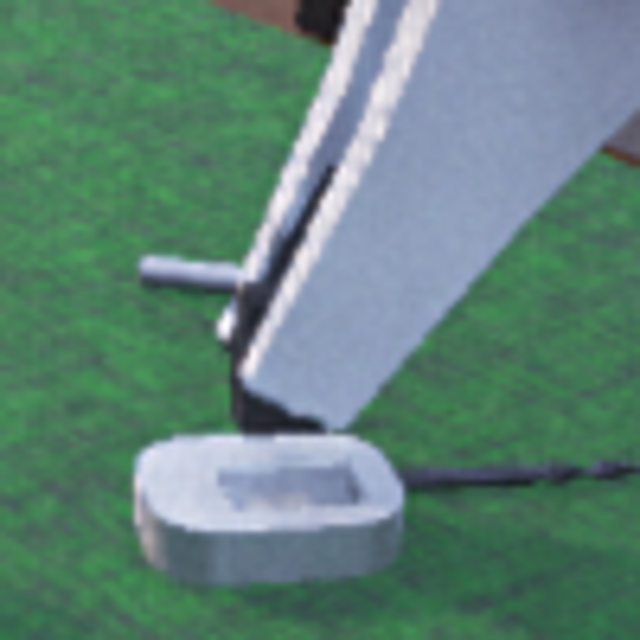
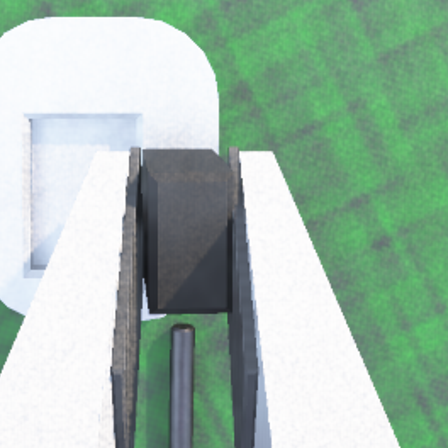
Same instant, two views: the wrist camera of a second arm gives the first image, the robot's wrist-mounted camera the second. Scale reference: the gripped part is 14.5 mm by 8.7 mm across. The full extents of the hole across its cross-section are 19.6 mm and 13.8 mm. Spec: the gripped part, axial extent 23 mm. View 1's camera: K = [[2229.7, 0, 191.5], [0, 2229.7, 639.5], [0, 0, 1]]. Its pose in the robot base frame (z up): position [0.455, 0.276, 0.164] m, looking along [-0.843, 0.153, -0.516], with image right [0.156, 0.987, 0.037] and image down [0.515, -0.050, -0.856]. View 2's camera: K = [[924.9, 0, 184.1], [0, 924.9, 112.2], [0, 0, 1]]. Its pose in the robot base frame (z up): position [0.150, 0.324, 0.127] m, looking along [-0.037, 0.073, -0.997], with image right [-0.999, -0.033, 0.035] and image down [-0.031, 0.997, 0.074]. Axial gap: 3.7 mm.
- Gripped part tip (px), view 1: (280, 427)
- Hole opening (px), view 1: (291, 483)
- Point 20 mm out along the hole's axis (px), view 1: (299, 362)
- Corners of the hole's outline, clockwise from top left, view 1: (219, 466), (343, 460), (365, 500), (237, 507)
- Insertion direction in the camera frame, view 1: [-0.04, 0.86, 0.52]
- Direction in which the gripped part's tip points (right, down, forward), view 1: [-0.03, 0.88, 0.48]
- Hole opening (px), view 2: (83, 195)
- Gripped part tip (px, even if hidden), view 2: (176, 205)
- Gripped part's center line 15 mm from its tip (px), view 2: (186, 230)
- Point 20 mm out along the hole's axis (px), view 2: (69, 226)
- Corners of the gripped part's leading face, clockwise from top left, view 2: (148, 154), (204, 154), (204, 256), (148, 257)
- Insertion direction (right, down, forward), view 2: [-0.03, -0.07, 1.00]
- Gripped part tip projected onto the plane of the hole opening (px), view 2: (175, 200)
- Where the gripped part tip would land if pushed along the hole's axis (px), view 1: (278, 448)
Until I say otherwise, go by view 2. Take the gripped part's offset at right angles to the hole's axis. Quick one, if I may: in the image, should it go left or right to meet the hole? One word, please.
left
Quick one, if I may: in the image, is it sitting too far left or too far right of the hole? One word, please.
right
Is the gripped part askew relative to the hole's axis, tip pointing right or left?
Left
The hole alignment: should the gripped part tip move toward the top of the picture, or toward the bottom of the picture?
Up
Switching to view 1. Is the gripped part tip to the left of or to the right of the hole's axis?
Left
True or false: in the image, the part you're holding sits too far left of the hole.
True
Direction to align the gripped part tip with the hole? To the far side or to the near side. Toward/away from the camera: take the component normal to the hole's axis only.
Near side
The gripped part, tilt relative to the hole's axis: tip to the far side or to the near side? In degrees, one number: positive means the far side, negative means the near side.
-3
